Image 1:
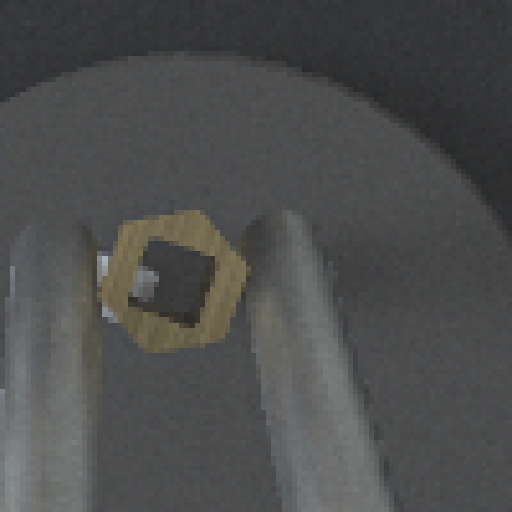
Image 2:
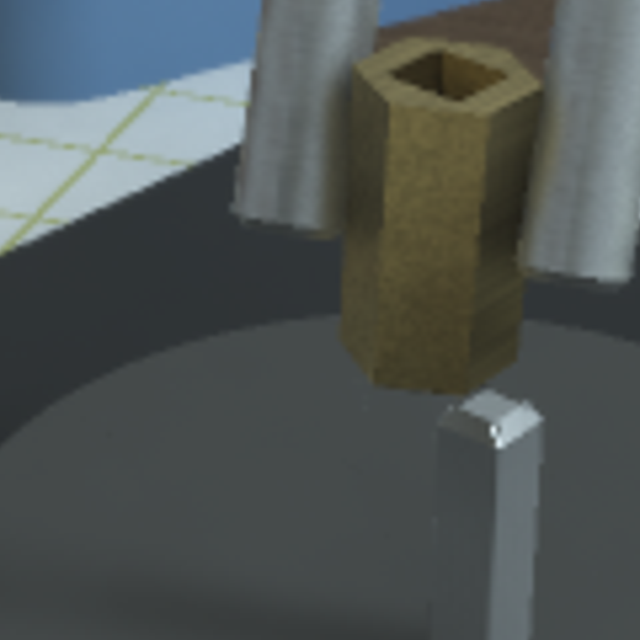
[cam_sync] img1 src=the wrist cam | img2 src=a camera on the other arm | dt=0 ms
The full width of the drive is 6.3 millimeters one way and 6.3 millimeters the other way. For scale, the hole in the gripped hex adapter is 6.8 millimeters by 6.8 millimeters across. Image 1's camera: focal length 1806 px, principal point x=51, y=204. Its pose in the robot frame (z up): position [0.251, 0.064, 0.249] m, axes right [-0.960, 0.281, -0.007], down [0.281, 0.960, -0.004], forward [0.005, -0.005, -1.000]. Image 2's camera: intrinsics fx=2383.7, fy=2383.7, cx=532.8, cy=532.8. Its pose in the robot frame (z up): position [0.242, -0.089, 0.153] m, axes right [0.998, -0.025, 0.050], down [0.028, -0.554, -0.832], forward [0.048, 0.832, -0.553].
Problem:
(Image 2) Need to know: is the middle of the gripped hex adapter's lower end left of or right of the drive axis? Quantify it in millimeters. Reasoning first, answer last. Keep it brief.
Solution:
Leading end at x=428, y=354, drive at x=490, y=406
Gap along the axis ≈ 5.0 mm
Pushed straight on, it lands at x=426, y=409
Its miss has a component of 63.9 px left
Scale that way ≈ 12.59 px/mm
Offset = 63.9 / 12.59 = 5.1 mm
So: left, 5.1 mm
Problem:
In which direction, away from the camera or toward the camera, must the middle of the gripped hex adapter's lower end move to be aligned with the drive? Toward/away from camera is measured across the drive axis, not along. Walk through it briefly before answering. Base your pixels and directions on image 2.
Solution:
Leading end at x=428, y=354, drive at x=490, y=406
Gap along the axis ≈ 5.0 mm
Pushed straight on, it lands at x=426, y=409
Its miss has a component of 5.5 px toward the camera
Scale that way ≈ 6.42 px/mm
Offset = 5.5 / 6.42 = 0.9 mm
So: away
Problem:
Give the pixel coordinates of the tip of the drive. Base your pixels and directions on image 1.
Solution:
x=121, y=292
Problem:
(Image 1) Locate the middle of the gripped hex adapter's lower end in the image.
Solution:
x=168, y=274
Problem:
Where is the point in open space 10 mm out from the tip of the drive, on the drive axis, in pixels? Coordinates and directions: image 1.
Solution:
x=124, y=297
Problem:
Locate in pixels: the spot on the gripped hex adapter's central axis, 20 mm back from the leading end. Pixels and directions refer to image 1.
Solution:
x=172, y=280
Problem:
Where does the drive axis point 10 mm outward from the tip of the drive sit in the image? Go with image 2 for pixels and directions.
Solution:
x=495, y=294
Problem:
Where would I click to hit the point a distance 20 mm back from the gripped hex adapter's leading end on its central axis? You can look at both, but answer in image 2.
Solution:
x=445, y=118
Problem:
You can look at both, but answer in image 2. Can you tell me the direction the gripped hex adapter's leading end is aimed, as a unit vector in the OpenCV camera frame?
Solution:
[-0.09, 0.82, 0.56]
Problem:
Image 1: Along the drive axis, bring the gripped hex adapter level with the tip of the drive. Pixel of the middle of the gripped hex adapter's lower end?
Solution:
x=165, y=272
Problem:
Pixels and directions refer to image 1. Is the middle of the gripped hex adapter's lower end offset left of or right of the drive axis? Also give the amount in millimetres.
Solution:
right, 4.7 mm
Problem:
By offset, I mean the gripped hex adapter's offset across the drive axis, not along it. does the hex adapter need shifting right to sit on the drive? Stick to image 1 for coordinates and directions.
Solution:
no
